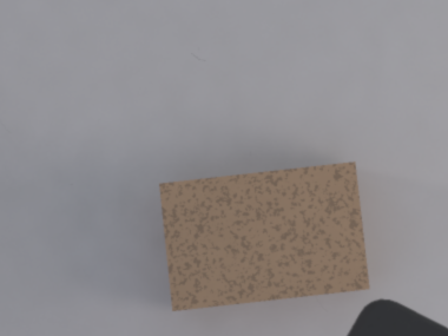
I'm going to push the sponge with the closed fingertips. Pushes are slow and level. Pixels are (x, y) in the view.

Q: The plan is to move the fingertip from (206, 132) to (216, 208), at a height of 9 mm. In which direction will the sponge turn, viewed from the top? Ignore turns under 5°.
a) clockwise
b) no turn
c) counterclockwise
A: c
